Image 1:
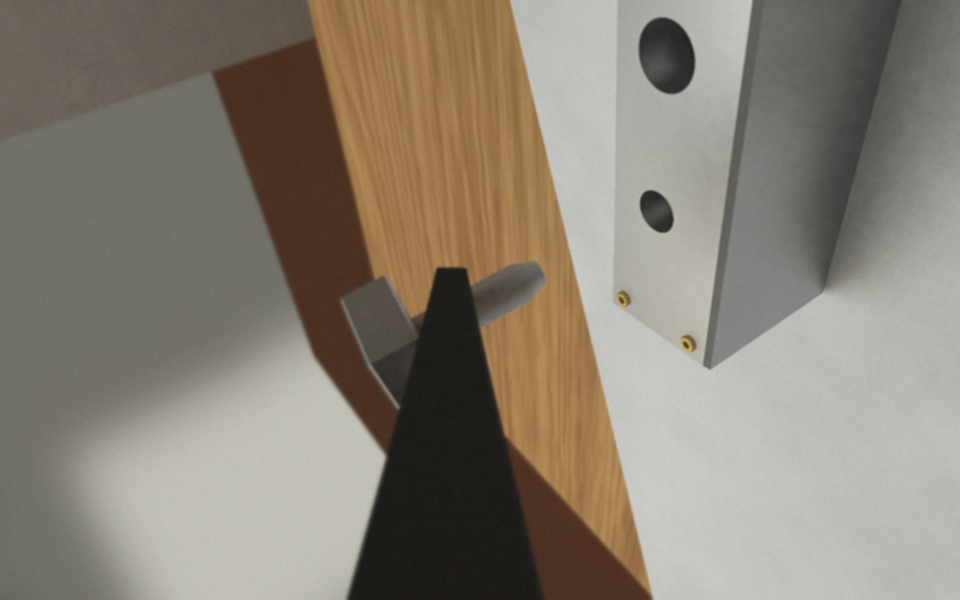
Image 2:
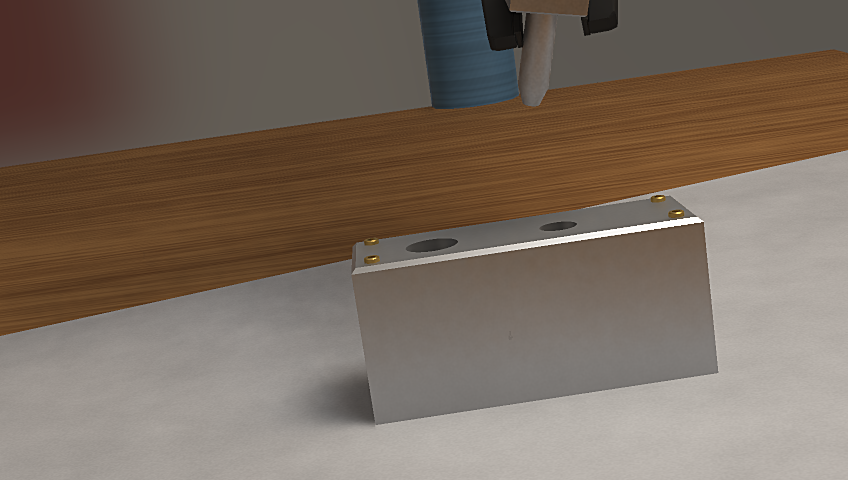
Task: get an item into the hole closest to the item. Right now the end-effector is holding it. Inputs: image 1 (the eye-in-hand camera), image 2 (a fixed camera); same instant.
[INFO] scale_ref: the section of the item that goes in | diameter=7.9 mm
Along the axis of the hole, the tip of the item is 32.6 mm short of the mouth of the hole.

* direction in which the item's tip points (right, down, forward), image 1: [0.87, -0.48, 0.08]
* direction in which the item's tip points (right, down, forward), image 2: [-0.08, 0.91, 0.41]
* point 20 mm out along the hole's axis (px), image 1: (583, 250)
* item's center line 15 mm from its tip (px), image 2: (537, 46)
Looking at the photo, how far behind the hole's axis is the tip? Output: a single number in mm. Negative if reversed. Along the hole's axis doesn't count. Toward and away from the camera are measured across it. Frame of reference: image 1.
-3.4
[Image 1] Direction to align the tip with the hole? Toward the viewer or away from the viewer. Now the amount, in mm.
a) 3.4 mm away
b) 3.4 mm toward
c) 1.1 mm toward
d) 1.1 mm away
a
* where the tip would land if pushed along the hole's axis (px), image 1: (664, 204)
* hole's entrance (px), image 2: (558, 226)
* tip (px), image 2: (530, 103)
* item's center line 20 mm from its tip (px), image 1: (447, 322)
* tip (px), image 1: (540, 271)
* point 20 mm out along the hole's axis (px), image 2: (548, 151)
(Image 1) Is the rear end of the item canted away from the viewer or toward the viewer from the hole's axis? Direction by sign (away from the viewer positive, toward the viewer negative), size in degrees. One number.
17
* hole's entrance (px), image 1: (656, 211)
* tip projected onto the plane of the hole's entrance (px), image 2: (546, 226)
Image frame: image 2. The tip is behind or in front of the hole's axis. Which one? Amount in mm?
1.7 mm behind
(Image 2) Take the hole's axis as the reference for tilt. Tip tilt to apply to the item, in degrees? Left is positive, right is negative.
-14°
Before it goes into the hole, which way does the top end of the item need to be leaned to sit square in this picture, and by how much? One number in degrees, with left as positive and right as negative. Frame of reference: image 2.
14°
